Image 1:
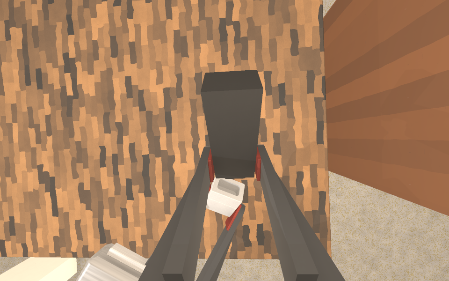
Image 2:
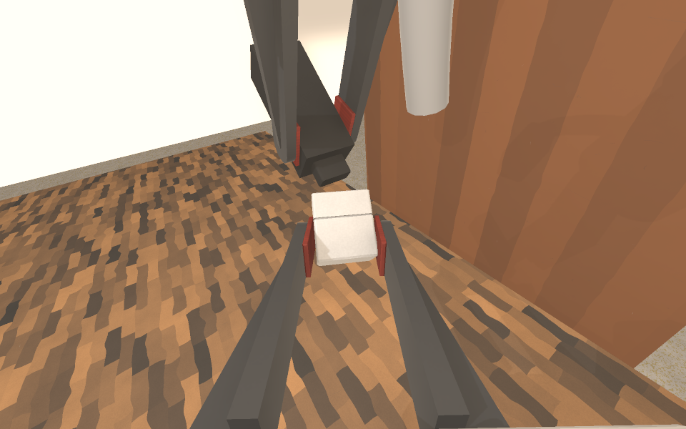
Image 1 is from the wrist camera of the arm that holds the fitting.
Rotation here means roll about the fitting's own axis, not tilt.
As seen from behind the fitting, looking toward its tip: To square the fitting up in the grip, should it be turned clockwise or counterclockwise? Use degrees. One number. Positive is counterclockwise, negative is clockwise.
0.0
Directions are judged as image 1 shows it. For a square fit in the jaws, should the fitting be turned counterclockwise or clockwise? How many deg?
0.0 degrees
